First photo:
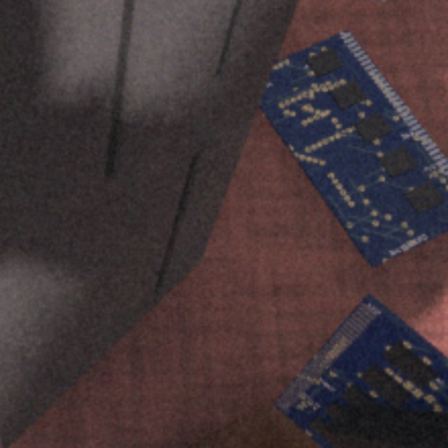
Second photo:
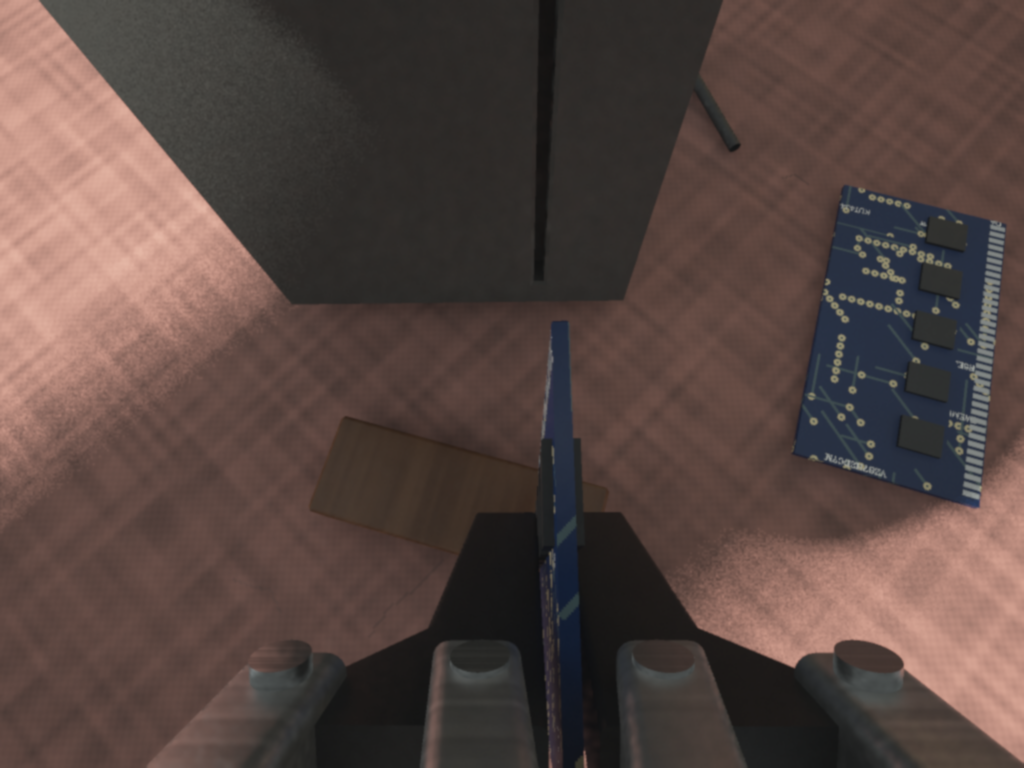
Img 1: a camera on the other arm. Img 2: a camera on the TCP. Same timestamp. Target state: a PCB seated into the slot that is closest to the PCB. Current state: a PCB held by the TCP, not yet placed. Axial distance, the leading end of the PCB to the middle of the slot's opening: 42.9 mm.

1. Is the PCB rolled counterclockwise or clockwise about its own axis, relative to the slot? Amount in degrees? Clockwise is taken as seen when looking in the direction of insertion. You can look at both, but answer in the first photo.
0°
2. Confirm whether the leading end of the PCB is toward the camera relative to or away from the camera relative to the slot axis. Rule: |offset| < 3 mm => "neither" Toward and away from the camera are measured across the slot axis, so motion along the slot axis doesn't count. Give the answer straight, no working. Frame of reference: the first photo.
neither
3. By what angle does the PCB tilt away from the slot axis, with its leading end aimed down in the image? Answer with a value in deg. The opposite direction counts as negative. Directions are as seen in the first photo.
0
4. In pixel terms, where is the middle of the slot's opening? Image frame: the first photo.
(173,236)
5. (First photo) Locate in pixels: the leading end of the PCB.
(312,357)
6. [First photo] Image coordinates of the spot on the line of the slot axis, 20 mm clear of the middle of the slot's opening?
(236,291)
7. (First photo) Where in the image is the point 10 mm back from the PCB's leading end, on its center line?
(347,387)
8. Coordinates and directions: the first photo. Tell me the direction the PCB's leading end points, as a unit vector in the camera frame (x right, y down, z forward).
[-0.70, -0.66, 0.28]
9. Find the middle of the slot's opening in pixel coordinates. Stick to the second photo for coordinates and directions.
(542,178)
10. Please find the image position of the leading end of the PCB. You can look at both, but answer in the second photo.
(547,425)
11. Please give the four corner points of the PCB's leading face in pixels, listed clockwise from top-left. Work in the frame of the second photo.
(550,327), (567,327), (546,469), (538,469)
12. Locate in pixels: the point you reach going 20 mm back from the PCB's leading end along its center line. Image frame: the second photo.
(550,565)
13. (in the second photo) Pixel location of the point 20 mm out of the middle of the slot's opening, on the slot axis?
(544,284)
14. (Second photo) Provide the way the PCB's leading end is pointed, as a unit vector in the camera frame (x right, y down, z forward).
[0.00, -0.95, 0.31]
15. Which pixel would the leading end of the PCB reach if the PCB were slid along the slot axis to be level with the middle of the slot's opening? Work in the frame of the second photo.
(542,179)
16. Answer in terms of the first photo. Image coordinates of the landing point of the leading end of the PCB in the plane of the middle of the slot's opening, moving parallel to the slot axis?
(173,237)
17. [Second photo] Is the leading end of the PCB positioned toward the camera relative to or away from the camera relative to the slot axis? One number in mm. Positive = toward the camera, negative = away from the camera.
0
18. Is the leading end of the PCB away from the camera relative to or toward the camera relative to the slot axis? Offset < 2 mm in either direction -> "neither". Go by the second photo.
neither
